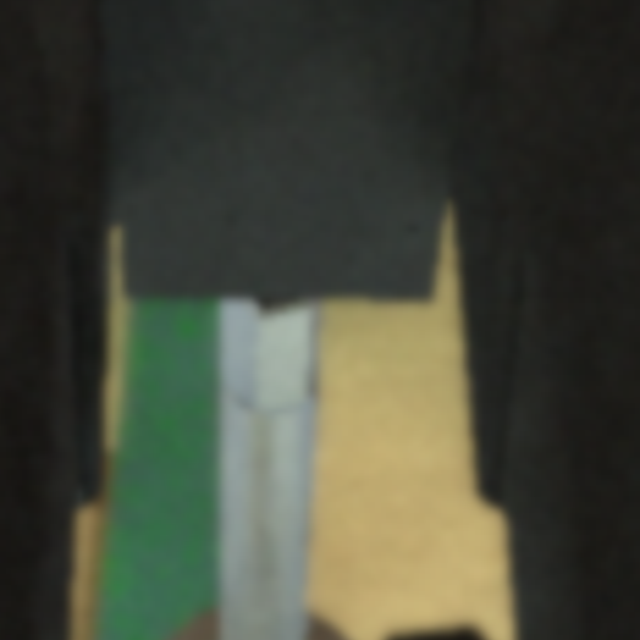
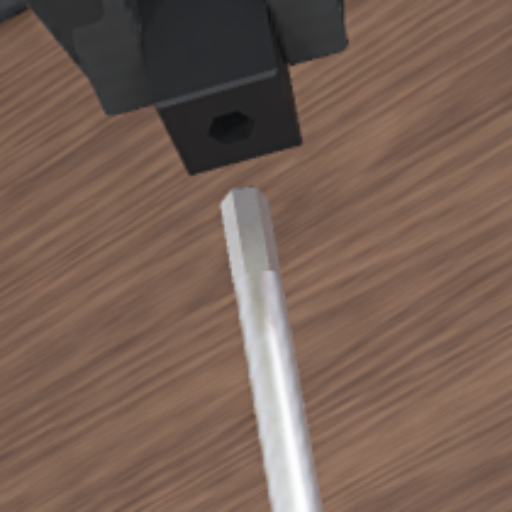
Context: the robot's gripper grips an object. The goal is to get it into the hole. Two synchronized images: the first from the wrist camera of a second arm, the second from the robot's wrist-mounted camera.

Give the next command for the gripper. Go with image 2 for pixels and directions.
Turn the object 13 deg counterclockwise, as seen from its tail end. Then slide it straight in.
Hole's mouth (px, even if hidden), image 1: (276, 175)
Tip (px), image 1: (273, 269)
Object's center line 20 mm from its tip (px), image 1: (267, 456)
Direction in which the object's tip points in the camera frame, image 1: [0.00, -0.63, -0.78]
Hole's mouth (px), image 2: (231, 128)
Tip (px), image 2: (243, 198)
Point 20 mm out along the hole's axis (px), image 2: (260, 296)
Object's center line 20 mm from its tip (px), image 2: (273, 372)
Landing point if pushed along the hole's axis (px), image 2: (231, 128)
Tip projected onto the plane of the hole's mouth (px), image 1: (276, 175)
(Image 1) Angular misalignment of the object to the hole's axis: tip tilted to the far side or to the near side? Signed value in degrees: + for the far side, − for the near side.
0
